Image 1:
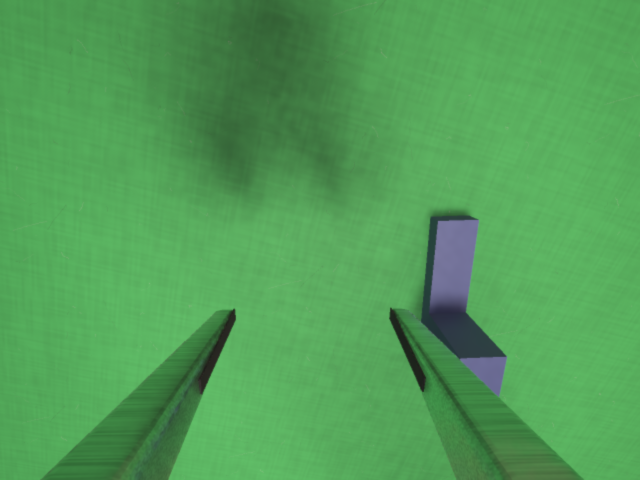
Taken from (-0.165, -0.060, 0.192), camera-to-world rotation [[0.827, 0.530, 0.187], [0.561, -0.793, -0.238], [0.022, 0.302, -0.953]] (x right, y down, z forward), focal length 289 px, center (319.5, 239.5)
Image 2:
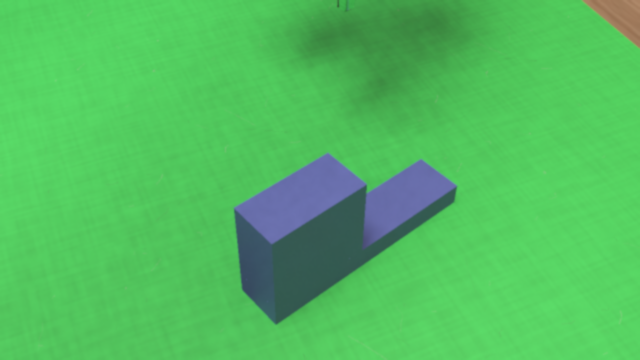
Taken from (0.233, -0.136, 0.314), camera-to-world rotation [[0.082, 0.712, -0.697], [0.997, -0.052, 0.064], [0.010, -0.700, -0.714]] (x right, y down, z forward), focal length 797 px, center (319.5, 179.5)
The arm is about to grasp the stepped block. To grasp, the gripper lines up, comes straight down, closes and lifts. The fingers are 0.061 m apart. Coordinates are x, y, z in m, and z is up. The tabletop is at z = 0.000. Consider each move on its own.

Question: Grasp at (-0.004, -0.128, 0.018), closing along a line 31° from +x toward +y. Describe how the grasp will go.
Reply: It's held firmly, and lifts cleanly.

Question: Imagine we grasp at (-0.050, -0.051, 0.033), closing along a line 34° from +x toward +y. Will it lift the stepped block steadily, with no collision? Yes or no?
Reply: No

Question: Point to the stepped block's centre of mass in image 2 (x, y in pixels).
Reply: (323, 232)

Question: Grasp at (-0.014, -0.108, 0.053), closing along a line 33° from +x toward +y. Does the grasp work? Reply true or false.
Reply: true

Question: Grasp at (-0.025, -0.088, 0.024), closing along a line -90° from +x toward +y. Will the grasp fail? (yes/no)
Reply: yes

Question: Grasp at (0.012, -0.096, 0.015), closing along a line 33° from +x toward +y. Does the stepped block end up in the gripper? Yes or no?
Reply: No
